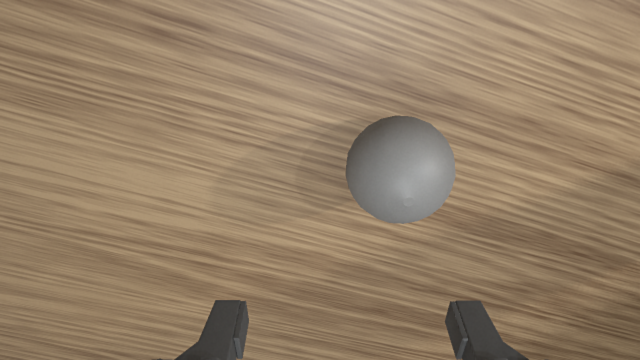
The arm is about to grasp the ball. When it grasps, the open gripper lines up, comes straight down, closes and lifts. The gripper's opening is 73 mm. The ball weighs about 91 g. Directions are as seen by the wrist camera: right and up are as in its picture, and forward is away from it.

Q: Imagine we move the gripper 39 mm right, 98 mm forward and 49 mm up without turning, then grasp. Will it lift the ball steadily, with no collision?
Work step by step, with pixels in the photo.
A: Open fingertips: (340, 178) and (460, 178)
Their height above the table: 39 mm
Way in: clear.
The fingers overlap it by 27 mm from their tips.
Width at the pads: 64 mm
Once gripped, the pads press on it about 10° from head-on.
Weight: about 91 g
Center of mass: (399, 169), 2 mm horizontally from the middle of where it's gripped
The pads can hold that.
Answer: Yes
